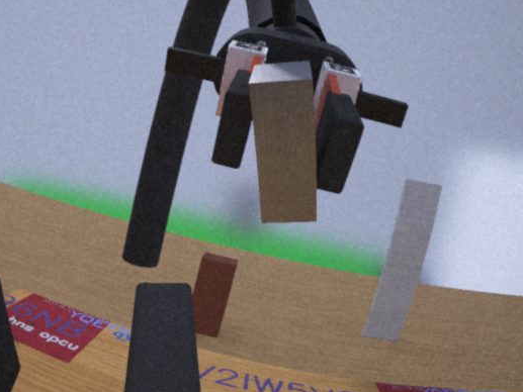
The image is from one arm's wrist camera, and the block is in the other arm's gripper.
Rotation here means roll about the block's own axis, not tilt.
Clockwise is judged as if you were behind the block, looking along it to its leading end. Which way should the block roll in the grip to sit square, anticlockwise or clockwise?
anticlockwise

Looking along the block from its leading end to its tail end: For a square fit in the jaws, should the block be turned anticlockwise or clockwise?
clockwise
